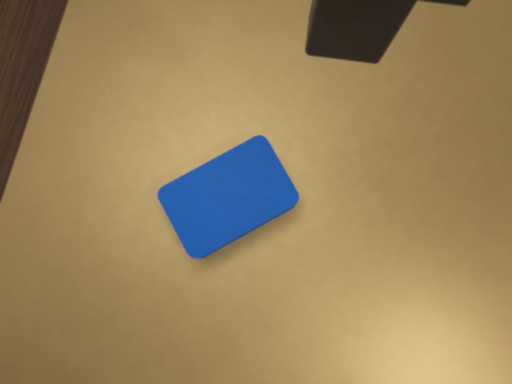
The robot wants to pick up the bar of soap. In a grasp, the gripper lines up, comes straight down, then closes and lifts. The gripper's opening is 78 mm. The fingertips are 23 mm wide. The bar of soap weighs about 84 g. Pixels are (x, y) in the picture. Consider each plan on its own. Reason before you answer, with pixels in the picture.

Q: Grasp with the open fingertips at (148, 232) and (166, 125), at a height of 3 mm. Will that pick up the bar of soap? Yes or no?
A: Way in: clear.
The fingers overlap it by 22 mm from their tips.
They meet a corner or a slope.
That's too steep for friction to hold.
Answer: No

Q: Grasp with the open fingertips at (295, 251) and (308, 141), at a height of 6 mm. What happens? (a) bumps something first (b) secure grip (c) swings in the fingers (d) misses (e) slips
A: Way in: clear.
The fingers overlap it by 18 mm from their tips.
They meet a corner or a slope.
That's too steep for friction to hold.
Answer: e
